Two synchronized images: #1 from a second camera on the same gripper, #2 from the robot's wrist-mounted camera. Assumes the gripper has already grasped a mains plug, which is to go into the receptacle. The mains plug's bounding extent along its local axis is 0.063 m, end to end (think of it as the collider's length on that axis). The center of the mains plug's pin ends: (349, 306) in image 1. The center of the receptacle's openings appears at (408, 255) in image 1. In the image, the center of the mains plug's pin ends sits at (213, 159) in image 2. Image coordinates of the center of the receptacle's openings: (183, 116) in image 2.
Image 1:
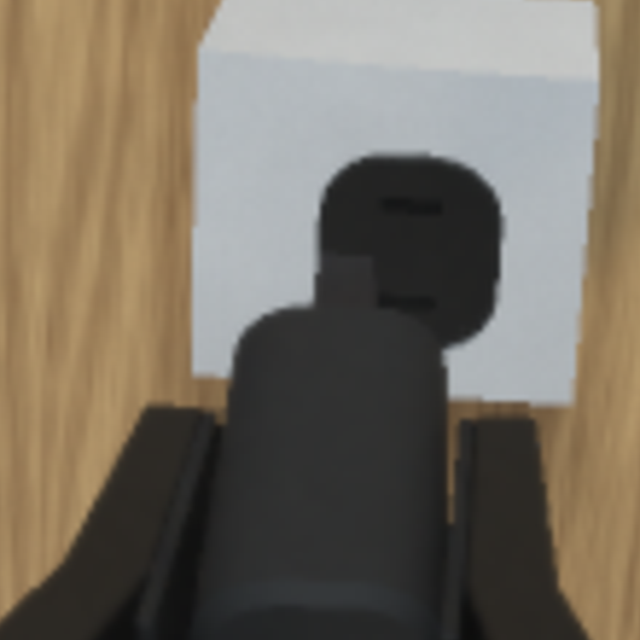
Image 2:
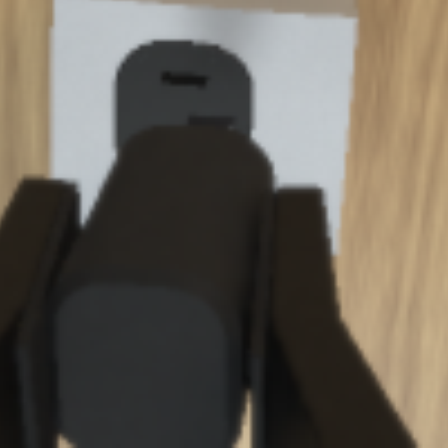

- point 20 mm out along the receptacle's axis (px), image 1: (396, 336)
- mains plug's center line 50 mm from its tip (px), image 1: (327, 609)
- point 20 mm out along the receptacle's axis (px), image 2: (170, 180)
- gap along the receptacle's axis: 13 mm
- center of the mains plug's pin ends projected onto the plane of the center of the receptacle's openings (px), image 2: (219, 117)
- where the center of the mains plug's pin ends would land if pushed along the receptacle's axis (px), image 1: (360, 254)
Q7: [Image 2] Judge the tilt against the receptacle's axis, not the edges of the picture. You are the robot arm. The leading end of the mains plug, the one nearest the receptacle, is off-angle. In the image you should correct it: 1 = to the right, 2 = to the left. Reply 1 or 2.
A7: 2
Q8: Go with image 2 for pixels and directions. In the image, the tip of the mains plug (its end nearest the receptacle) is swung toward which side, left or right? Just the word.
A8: right
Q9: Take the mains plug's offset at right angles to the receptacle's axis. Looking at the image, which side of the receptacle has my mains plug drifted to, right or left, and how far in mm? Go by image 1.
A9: Left, 5 mm
